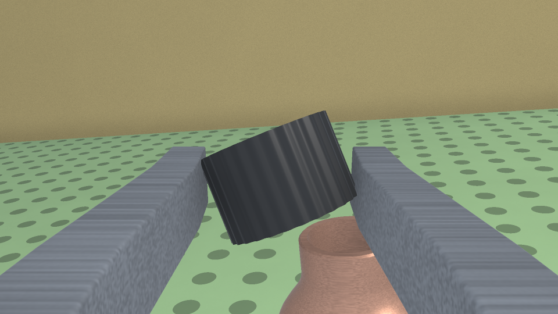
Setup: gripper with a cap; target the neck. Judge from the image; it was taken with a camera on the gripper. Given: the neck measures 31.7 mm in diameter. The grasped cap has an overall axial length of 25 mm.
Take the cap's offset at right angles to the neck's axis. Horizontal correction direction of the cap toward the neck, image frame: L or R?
R
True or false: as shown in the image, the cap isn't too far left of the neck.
False
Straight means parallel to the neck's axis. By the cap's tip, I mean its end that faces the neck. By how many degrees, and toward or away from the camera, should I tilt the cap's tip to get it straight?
13 degrees, away from the camera.
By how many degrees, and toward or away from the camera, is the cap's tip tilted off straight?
13 degrees, toward the camera.
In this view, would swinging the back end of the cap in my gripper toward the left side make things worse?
Yes
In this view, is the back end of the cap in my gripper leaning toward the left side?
Yes
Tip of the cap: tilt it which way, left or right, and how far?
17° to the left
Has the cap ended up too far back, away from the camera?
No
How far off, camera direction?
14.5 mm too close to the camera.
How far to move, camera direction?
14.5 mm away from the camera.
